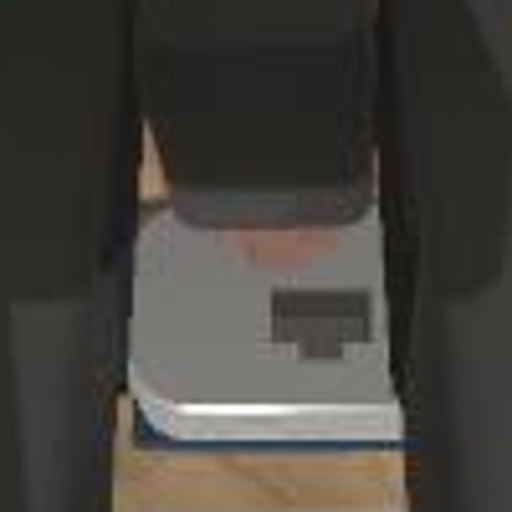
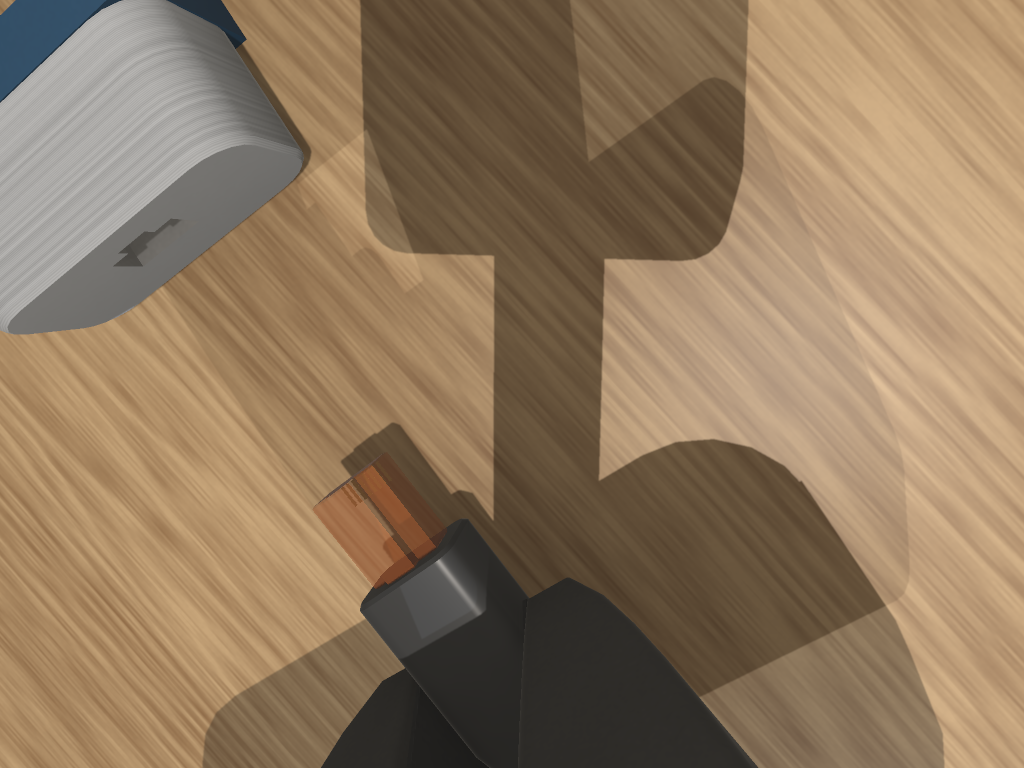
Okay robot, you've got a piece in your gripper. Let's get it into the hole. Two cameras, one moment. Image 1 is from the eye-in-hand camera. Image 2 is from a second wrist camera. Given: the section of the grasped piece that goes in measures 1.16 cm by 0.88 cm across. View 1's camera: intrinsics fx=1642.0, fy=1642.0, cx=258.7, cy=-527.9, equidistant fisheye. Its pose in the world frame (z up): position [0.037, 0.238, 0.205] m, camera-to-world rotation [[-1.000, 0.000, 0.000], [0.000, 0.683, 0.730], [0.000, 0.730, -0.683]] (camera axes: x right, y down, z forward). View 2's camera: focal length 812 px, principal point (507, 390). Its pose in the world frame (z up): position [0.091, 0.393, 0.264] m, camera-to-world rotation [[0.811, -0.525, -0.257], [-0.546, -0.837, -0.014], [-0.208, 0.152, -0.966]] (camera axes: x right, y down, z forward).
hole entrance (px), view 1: (321, 316)
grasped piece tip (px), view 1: (279, 217)
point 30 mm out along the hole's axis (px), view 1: (330, 249)
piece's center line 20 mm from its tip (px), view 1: (269, 134)
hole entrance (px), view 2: (156, 243)
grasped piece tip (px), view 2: (349, 479)
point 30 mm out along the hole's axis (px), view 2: (269, 415)
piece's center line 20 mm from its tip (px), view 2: (433, 586)
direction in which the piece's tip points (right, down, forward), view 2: [-0.60, -0.79, -0.07]
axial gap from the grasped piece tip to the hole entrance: 44.3 mm
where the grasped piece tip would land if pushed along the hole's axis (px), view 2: (179, 221)
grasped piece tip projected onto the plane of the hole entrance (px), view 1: (275, 322)

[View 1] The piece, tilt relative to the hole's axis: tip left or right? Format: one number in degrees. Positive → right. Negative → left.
+3

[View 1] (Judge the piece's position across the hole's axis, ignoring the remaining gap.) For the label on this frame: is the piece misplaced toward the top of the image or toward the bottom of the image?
Bottom

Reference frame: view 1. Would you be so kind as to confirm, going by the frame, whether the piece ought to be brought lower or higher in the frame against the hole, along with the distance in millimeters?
Higher, 0.8 mm

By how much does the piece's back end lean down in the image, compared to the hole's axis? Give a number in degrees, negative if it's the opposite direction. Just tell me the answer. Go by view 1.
-4

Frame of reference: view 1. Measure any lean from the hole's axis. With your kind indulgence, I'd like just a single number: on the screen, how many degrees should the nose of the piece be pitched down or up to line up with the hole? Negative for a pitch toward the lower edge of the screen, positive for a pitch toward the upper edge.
+4°
